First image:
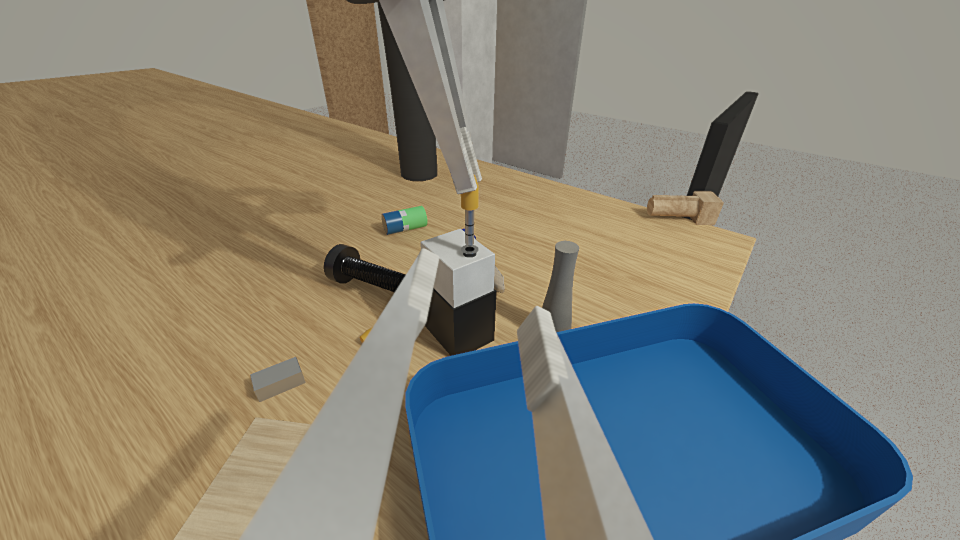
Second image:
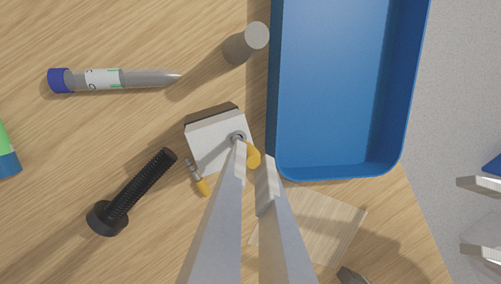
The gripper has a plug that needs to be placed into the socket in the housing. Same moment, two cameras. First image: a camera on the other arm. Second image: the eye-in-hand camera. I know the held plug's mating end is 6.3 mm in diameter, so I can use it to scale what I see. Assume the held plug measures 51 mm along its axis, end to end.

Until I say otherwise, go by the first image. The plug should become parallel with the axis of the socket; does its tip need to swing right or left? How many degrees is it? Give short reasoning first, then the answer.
Tip at (469, 244)
30 mm back along its center line: (469, 206)
If it were straight, that would be at (469, 206)
The difference has a component of 0.0 px right
At about 1.49 px/mm, that's 0.0 / 1.49 = 0.0 mm
Its back end leans asin(0.0 / 30) = 0° that way
Answer: 0°

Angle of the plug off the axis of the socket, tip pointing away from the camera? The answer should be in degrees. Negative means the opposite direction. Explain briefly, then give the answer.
If it were straight, the plug would be seen about 58° from end-on
It's seen about 58° from end-on
Its back end leans 58 - 58 = 0°
Answer: 0

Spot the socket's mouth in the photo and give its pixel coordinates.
(469, 249)

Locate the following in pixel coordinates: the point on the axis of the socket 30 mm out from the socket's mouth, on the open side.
(469, 211)

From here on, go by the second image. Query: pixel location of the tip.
(236, 138)

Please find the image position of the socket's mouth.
(238, 138)

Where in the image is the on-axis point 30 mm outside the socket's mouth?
(246, 149)

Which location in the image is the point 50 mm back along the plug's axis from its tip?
(252, 161)

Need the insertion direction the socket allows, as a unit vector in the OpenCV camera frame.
[-0.22, -0.25, 0.94]

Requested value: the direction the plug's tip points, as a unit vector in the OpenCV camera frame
[-0.23, -0.25, 0.94]

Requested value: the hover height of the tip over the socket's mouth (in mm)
2.8 mm

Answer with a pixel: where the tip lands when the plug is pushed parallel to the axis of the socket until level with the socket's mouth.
(235, 137)

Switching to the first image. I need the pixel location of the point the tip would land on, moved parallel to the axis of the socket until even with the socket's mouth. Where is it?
(469, 247)
